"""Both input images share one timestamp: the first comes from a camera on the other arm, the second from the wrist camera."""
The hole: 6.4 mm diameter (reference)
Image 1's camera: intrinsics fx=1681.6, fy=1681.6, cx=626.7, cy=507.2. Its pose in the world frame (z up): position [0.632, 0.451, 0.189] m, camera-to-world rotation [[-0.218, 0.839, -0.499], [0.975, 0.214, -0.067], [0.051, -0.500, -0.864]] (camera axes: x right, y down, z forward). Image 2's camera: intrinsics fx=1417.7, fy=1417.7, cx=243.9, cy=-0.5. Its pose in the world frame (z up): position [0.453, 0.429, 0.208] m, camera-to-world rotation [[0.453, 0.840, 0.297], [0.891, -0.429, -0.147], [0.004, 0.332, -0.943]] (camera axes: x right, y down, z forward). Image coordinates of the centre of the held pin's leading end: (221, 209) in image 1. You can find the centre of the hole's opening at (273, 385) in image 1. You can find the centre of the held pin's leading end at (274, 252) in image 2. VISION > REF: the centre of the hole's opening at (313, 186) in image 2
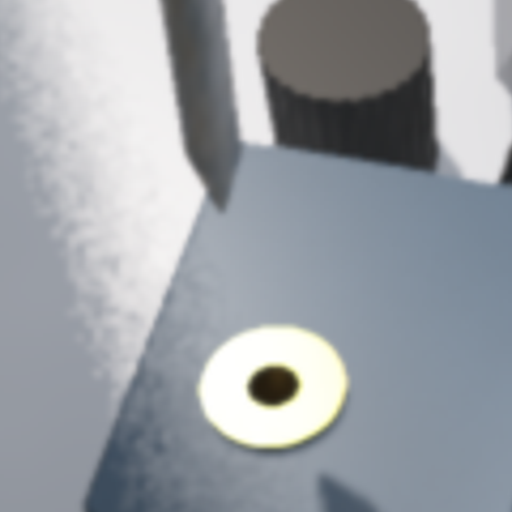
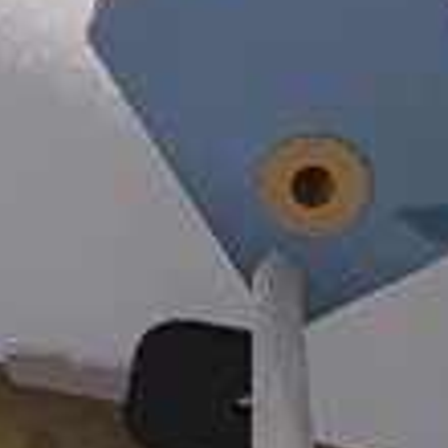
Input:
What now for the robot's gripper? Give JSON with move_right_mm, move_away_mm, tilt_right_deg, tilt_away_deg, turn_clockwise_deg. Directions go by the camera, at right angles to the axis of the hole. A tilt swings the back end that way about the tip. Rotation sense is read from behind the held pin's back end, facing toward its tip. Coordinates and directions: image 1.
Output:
{"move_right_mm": 1.0, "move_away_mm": -6.3, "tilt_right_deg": -4, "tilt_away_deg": -3, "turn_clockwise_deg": 0}
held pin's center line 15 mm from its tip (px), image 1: (205, 96)
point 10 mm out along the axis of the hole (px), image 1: (260, 332)
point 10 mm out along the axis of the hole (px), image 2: (317, 221)
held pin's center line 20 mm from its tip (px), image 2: (278, 331)
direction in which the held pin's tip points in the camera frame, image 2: [0.00, -0.25, 0.97]
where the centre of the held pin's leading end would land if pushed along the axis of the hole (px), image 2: (270, 169)
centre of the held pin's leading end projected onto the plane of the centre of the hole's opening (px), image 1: (253, 342)
